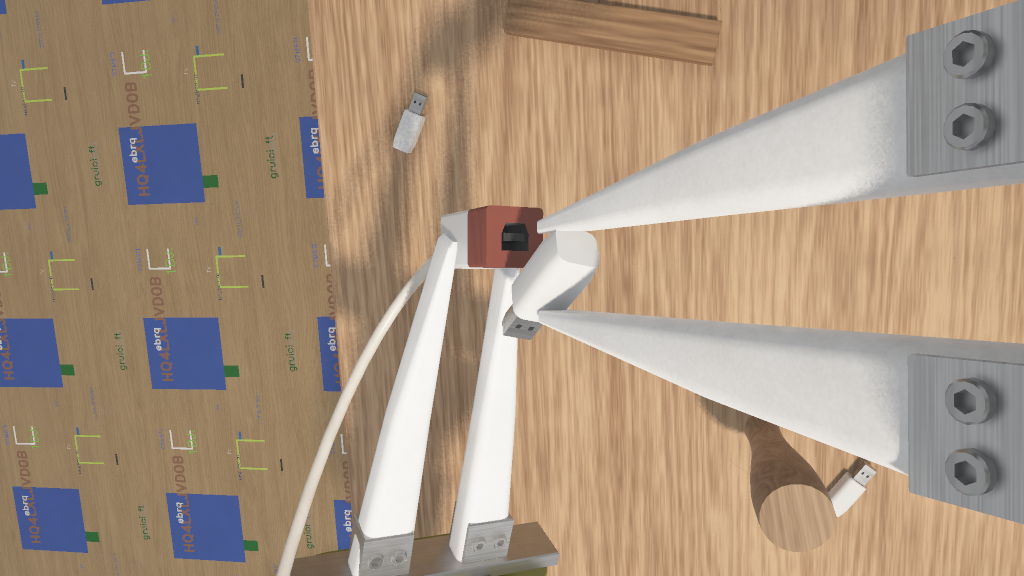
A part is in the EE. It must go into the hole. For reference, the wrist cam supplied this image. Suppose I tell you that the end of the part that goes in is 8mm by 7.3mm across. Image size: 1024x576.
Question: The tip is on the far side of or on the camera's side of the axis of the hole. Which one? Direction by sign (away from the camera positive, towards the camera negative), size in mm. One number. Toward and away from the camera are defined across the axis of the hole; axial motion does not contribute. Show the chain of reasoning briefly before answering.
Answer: Tip at (515, 326), hole at (515, 236)
Gap along the axis ≈ 3.4 mm
Pushed straight in, it lands at (510, 325)
Its miss has a component of 4.6 px towards the camera
Scale that way ≈ 3.29 px/mm
Offset = 4.6 / 3.29 = 1.4 mm
So: -1.4
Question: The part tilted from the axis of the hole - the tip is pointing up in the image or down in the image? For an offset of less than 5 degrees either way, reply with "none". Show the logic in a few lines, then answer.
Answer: Tip at (515, 326)
30 mm back along its center line: (564, 263)
If it were straight, that would be at (572, 333)
The difference has a component of 69.8 px up in the image
At about 4.24 px/mm, that's 69.8 / 4.24 = 16.5 mm
Its back end leans asin(16.5 / 30) = 33° that way, so its tip points down in the image
So: Down
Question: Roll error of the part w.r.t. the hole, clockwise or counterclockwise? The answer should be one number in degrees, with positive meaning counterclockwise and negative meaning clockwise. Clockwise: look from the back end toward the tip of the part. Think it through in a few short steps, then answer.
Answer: Across its tip, its midline runs from (501, 324) to (529, 328)
Matched to the hole, that would run from (502, 326) to (528, 326)
So it's rolled about 12° clockwise
So: -12
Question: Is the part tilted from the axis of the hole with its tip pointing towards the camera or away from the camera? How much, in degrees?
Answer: 1 degree towards
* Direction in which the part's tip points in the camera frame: [-0.39, 0.54, 0.75]
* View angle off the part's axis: 39 degrees
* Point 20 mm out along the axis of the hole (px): (550, 232)
